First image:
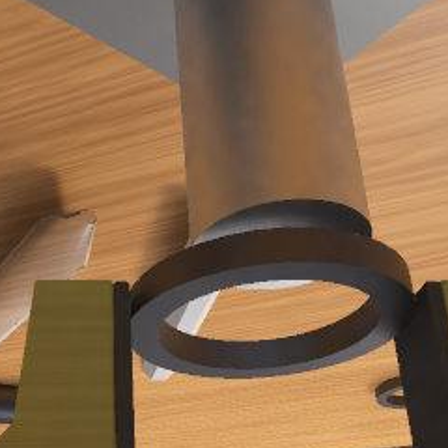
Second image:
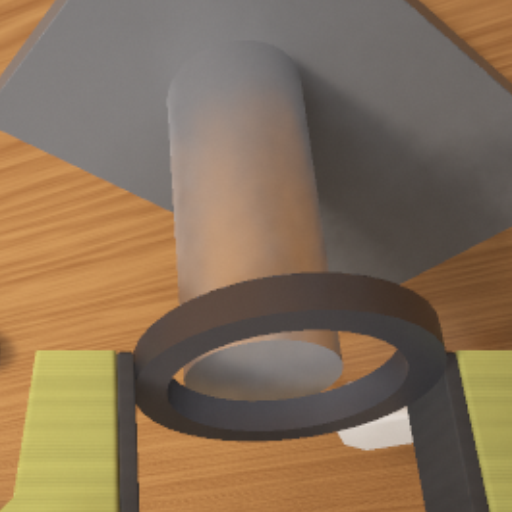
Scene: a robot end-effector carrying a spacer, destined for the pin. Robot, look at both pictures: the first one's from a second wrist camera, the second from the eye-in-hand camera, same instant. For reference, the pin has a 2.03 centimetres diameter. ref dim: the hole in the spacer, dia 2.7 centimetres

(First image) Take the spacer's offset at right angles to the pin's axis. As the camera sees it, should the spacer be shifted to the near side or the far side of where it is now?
the near side
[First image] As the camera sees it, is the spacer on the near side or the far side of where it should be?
the far side
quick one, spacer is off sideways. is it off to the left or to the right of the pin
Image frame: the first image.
to the left
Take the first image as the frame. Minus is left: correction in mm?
3 mm
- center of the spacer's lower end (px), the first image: [262, 299]
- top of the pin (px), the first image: [279, 249]
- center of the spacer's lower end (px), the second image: [280, 354]
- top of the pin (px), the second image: [262, 377]
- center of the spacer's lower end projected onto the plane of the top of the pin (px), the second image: [278, 342]
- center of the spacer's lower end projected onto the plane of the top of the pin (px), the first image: [261, 287]
